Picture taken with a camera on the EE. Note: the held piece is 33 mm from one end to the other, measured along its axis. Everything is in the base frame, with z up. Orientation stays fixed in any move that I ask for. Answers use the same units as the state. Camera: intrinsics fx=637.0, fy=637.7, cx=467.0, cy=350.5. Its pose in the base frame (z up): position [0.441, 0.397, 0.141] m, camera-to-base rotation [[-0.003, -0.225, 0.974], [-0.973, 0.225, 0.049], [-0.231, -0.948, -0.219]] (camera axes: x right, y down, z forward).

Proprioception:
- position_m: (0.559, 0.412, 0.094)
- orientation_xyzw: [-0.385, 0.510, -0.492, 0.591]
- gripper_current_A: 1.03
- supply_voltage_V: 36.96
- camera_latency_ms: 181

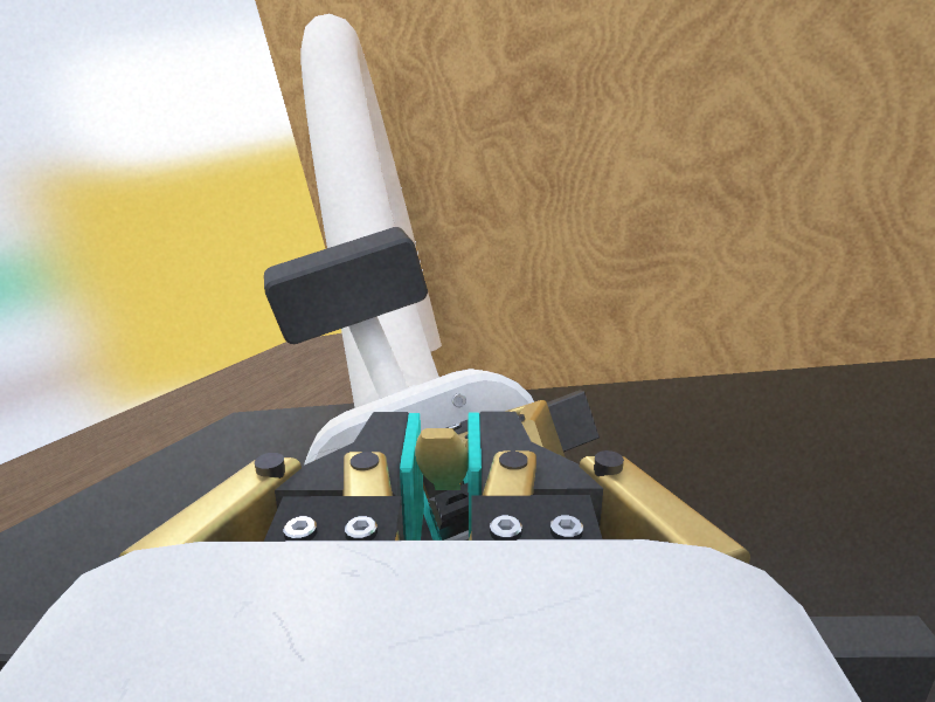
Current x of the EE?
0.559
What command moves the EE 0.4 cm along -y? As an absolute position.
(0.559, 0.408, 0.094)
